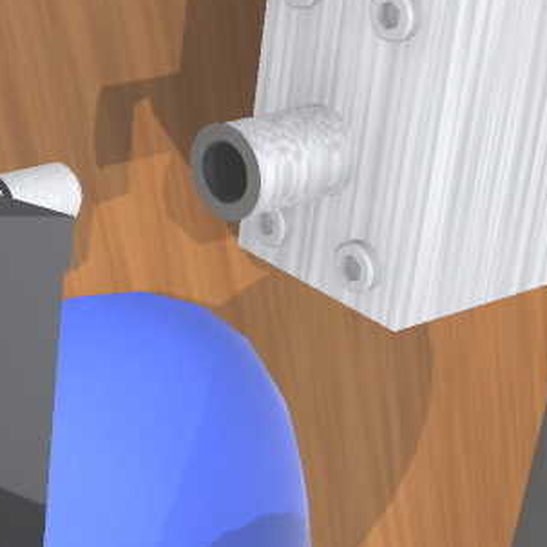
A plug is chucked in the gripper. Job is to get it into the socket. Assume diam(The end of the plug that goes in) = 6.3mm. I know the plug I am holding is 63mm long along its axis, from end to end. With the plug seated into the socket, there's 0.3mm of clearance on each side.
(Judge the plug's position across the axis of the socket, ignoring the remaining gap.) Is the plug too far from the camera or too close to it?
Too far from the camera, by 5 mm.

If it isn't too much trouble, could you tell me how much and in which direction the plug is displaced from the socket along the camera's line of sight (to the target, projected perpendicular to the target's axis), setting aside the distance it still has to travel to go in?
5 mm away from the camera

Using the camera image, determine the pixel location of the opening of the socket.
x=224, y=172

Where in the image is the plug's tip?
x=68, y=190

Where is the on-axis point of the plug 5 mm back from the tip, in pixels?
x=29, y=199

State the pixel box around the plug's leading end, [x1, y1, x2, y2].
[56, 169, 82, 211]

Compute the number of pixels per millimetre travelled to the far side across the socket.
6.3

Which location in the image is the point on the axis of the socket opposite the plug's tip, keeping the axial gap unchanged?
x=100, y=201

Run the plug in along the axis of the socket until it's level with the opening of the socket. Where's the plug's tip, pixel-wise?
x=190, y=162
